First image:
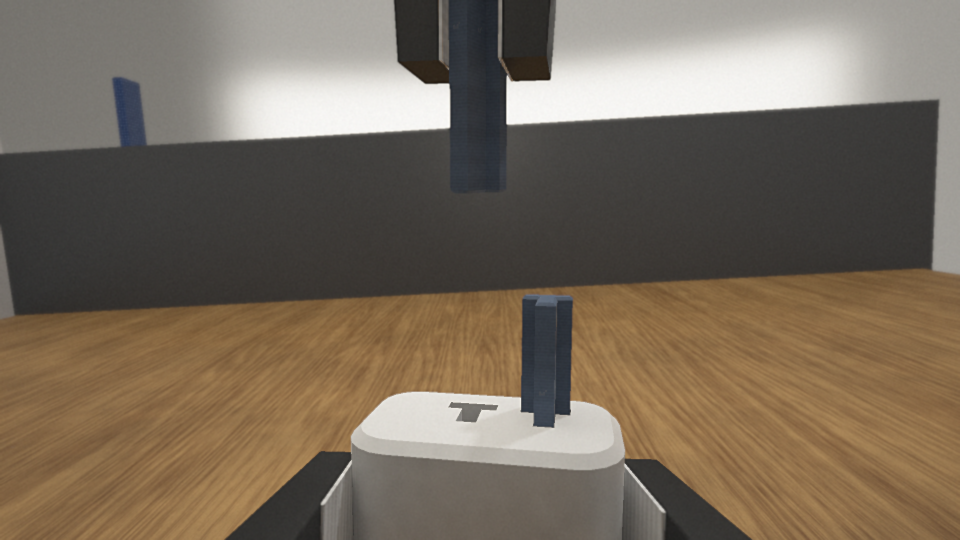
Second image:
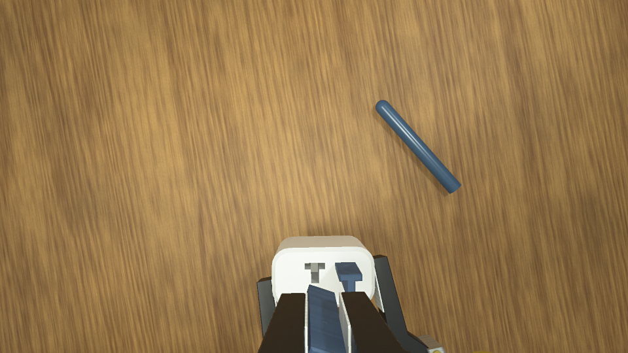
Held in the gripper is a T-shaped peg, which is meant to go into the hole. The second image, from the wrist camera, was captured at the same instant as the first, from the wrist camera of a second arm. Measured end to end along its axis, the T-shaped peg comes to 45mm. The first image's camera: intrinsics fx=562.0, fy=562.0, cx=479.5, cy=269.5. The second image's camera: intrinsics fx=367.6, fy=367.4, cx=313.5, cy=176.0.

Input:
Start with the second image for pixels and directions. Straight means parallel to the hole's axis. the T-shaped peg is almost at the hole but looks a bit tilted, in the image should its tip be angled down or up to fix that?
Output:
its tip should be angled down.
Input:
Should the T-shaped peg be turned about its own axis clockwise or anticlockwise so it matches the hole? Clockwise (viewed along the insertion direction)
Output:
Anticlockwise
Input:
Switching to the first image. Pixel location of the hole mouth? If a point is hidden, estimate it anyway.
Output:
(470, 412)
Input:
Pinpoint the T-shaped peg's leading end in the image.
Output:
(472, 192)
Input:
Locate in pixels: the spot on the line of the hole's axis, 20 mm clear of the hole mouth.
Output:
(470, 311)
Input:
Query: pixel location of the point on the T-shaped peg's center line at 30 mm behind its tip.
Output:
(471, 22)
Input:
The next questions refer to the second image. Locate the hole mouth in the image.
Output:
(315, 273)
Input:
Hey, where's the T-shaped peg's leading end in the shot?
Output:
(317, 300)
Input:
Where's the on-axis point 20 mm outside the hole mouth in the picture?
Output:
(315, 285)
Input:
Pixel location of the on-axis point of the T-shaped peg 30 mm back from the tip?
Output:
(320, 341)
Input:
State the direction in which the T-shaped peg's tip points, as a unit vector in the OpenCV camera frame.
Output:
[-0.02, -0.04, 1.00]
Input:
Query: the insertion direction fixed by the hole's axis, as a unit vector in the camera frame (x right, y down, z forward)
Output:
[-0.02, 0.01, 1.00]
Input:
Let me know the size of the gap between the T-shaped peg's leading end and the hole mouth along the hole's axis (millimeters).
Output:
42.4 mm
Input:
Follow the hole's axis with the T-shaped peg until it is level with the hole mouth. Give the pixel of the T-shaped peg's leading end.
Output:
(315, 271)
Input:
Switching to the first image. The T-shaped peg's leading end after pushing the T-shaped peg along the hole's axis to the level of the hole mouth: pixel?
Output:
(471, 410)
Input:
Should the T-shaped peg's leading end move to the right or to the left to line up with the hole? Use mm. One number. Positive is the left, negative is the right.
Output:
0.3
